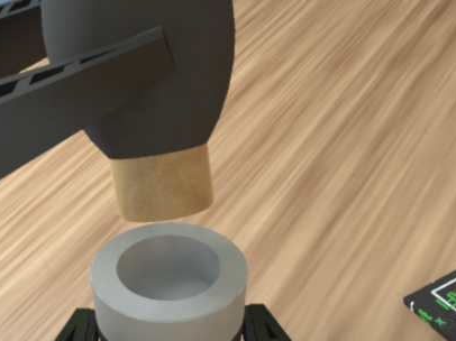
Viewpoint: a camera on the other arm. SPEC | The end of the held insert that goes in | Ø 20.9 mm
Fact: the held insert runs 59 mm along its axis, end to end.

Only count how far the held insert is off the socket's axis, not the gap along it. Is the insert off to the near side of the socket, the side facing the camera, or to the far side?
far
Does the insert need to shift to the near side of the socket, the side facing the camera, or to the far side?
near
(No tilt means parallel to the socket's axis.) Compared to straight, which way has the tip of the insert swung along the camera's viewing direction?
Toward the camera
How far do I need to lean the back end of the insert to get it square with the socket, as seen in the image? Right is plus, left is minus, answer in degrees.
7°
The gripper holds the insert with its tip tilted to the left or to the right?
The tip is tilted to the right.
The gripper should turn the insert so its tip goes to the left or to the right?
So the tip goes to the left.
